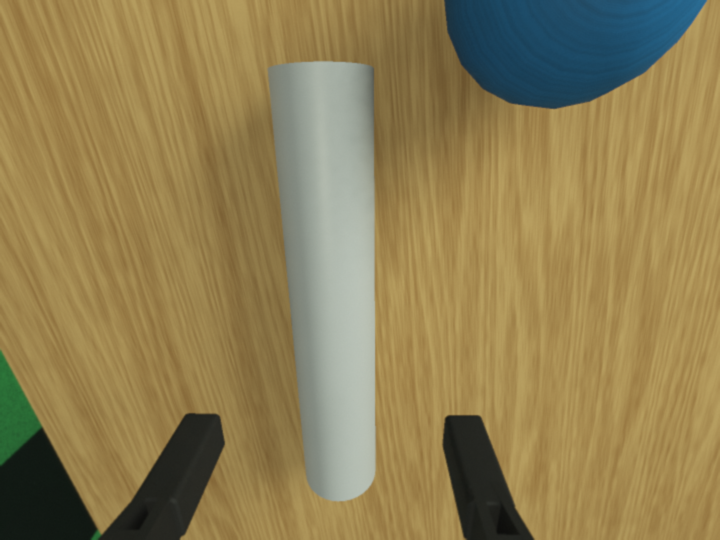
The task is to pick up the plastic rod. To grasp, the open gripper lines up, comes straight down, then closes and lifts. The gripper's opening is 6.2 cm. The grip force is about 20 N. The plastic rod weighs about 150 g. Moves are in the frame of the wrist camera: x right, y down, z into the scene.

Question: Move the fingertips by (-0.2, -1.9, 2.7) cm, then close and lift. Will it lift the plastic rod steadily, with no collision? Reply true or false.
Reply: false

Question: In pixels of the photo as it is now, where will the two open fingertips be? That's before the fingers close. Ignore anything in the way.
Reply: (245, 344) and (421, 344)

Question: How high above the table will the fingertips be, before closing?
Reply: 4.4 cm

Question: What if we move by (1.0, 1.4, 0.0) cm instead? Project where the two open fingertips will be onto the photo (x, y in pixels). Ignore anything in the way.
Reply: (258, 477) and (478, 479)

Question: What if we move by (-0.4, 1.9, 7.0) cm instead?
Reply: (268, 408) and (401, 409)

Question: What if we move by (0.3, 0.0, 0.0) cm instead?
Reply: (234, 429) and (454, 430)

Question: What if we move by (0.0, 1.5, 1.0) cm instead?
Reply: (235, 463) and (435, 465)

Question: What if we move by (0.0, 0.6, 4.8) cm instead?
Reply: (265, 394) and (417, 394)

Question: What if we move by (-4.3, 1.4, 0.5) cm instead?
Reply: (83, 469) and (291, 471)

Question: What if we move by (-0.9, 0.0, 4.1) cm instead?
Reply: (238, 385) and (397, 385)
